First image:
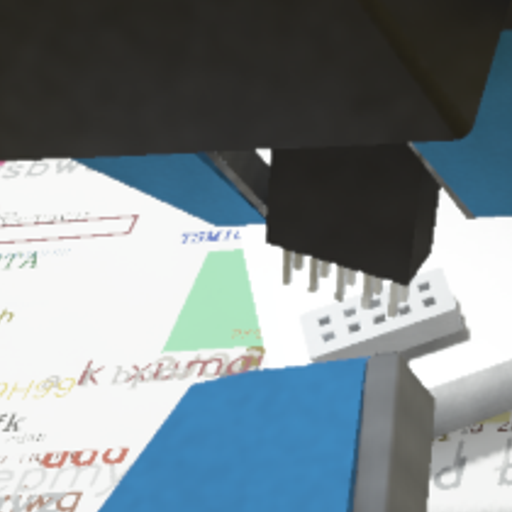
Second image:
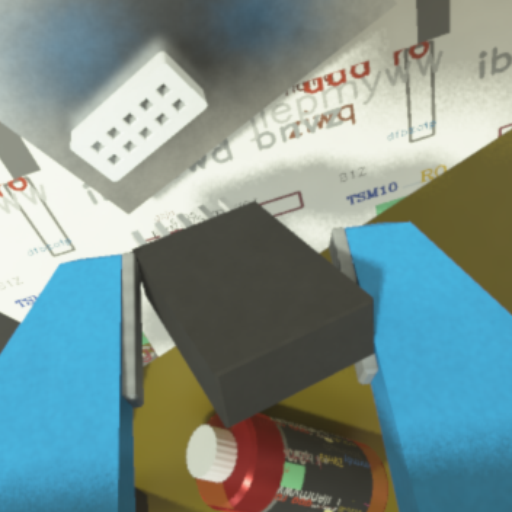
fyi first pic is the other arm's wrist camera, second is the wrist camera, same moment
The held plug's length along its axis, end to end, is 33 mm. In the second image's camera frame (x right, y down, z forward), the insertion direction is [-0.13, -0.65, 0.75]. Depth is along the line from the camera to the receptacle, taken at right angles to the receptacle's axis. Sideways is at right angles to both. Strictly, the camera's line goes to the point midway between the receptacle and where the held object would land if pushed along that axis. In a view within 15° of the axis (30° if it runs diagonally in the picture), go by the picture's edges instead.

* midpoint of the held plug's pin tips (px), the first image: (345, 291)
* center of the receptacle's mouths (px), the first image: (377, 311)
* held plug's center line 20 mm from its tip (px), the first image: (358, 160)
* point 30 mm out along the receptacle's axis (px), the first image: (309, 138)
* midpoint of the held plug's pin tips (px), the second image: (181, 226)
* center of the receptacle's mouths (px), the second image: (138, 126)
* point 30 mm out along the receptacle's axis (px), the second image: (151, 265)
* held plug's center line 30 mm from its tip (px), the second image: (288, 349)
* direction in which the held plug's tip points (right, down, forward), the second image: [-0.40, -0.42, 0.81]
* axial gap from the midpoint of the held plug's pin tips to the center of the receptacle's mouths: 13.2 mm
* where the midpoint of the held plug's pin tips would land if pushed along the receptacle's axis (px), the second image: (173, 173)
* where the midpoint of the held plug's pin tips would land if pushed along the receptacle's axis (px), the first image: (374, 364)
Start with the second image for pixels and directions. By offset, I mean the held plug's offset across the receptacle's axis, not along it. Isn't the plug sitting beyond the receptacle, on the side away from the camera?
Yes
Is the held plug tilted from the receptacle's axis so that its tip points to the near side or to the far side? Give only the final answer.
far side
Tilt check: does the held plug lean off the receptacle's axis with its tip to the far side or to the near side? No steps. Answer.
far side
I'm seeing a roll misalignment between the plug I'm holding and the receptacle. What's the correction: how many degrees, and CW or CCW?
33.3° CCW
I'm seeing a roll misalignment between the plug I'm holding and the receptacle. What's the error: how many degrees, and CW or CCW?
33.3° CW
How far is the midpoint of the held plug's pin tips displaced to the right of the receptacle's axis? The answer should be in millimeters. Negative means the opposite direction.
4.6
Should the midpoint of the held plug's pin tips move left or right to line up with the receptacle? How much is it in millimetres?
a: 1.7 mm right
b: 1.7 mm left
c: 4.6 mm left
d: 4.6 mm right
c
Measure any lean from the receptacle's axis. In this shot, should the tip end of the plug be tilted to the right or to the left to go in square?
It should be tilted to the right.
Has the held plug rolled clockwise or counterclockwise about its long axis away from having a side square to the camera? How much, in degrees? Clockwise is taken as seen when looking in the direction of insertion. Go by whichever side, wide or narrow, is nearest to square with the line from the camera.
clockwise, 23.6°
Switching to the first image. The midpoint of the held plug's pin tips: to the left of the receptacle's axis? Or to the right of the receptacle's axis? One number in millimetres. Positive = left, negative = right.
2.9
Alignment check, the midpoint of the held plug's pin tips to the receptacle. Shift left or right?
right
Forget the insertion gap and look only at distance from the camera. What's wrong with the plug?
Too close to the camera.
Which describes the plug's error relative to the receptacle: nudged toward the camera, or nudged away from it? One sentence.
It's nudged toward the camera.
